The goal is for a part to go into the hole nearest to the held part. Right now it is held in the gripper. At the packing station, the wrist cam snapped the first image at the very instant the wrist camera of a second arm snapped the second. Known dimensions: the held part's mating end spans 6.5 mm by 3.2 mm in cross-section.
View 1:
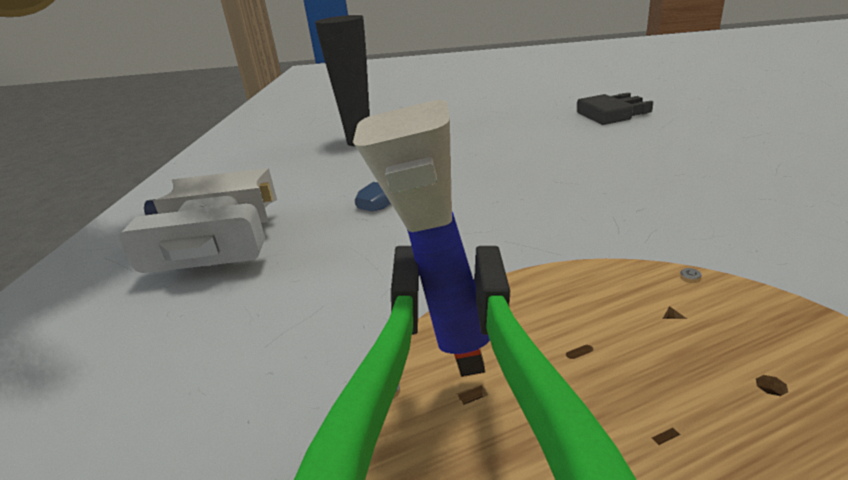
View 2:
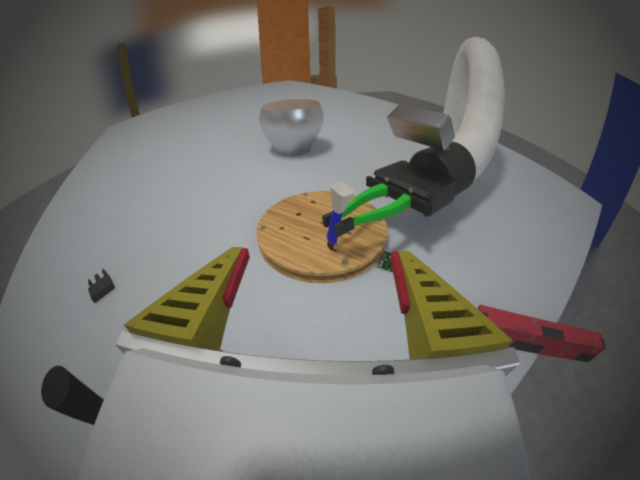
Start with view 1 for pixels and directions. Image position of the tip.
(472, 370)
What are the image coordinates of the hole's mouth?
(473, 394)
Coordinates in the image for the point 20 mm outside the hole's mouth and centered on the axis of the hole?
(469, 335)
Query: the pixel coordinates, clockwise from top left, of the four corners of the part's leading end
(460, 368), (484, 363), (485, 373), (461, 377)
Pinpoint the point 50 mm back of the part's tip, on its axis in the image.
(427, 211)
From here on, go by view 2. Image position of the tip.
(330, 247)
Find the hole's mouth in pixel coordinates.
(333, 249)
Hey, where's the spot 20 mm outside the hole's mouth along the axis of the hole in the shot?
(333, 234)
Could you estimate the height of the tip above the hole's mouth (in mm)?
4.6 mm
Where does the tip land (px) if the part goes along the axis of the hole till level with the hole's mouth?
(329, 250)
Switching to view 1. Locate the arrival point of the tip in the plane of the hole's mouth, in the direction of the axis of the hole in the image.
(473, 383)
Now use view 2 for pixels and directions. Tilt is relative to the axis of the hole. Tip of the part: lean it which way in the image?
Right
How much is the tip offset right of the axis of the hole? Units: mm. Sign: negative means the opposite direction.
-3.3
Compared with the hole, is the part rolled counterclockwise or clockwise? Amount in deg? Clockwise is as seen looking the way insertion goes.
Clockwise, 22.4 degrees
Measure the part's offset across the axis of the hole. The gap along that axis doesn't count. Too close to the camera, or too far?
Too close.
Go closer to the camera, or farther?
Farther.
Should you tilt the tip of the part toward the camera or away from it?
toward
